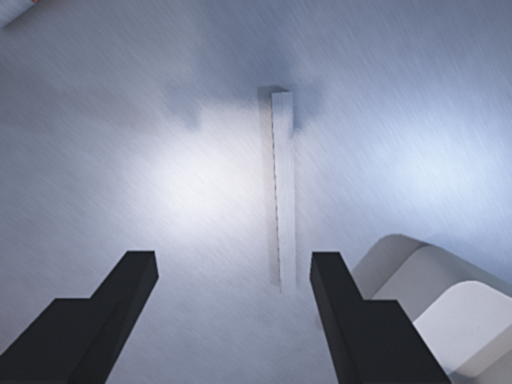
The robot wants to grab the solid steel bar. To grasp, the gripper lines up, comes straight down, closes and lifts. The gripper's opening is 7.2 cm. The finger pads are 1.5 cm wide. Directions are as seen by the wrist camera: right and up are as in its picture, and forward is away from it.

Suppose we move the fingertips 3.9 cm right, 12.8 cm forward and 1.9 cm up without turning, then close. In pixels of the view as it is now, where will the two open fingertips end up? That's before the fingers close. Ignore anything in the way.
(248, 206) and (322, 207)

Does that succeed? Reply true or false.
true

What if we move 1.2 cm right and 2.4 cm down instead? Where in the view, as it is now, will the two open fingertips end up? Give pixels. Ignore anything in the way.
(184, 311) and (335, 312)

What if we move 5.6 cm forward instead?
(188, 240) and (292, 241)

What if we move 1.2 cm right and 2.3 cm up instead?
(184, 212) and (335, 213)

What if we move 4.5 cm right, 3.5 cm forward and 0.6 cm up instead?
(253, 236) and (370, 237)

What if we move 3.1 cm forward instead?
(177, 247) and (299, 248)

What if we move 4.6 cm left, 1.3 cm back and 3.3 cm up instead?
(37, 191) and (206, 192)

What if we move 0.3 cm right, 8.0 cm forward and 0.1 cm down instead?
(201, 235) and (293, 235)

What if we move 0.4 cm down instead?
(158, 270) and (309, 271)
